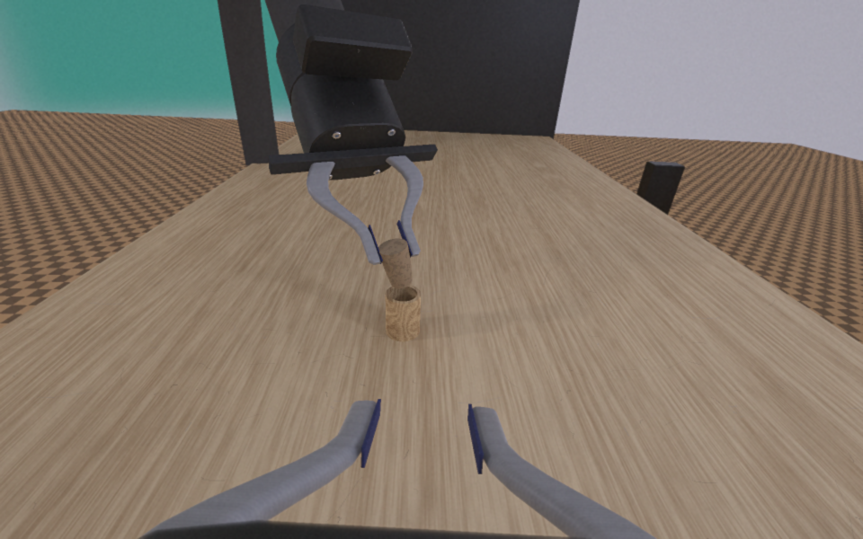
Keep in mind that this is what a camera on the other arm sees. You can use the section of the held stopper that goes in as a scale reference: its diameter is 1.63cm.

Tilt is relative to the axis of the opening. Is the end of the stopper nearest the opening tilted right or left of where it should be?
right
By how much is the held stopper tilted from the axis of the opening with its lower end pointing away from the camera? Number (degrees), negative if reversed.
6
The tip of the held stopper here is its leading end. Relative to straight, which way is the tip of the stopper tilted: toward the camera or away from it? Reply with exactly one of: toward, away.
away
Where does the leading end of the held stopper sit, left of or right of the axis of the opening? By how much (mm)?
left, 1.1 mm
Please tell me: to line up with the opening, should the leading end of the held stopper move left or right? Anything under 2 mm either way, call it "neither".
neither
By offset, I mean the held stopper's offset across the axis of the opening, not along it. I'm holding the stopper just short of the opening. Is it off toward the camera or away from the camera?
It's off away from the camera.
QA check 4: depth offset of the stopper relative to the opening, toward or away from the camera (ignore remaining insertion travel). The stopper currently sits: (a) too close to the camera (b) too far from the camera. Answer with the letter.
b
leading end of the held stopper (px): (401,281)
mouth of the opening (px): (403,293)
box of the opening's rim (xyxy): [389, 286, 417, 301]
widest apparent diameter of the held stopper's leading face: 22 px
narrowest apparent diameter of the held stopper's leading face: 13 px
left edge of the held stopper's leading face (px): (390,283)
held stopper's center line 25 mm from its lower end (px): (393,247)
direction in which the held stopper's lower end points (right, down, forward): [0.15, 0.81, 0.57]
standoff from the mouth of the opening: 6.8 mm
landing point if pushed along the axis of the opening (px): (401,291)
